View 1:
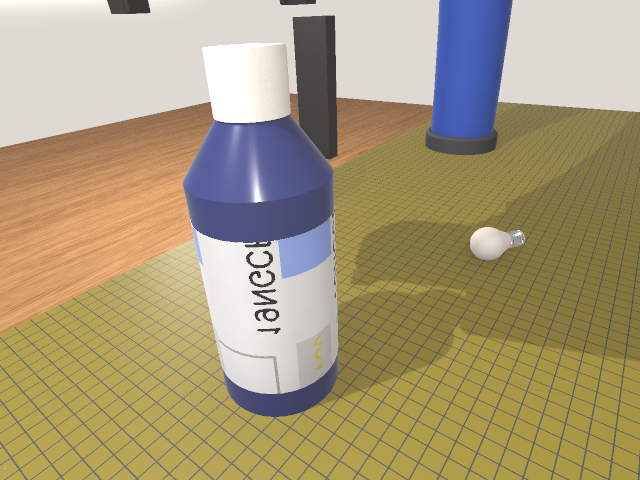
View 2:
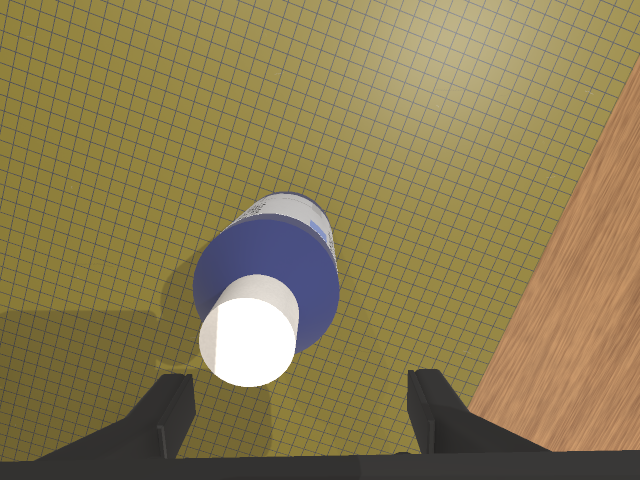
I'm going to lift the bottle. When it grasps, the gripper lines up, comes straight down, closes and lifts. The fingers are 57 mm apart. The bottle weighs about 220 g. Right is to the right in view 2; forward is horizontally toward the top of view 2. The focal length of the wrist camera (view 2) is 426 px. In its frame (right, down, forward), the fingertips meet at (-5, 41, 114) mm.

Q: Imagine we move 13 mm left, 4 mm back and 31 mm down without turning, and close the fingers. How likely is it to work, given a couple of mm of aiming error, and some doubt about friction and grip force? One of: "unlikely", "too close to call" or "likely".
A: too close to call

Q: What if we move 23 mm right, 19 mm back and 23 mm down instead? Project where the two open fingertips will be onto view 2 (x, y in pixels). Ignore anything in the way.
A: (286, 407) and (459, 404)

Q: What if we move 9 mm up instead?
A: (184, 414) and (414, 409)

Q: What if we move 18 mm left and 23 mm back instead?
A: (135, 467) and (338, 463)

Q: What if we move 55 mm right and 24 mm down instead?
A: (386, 351) and (562, 347)
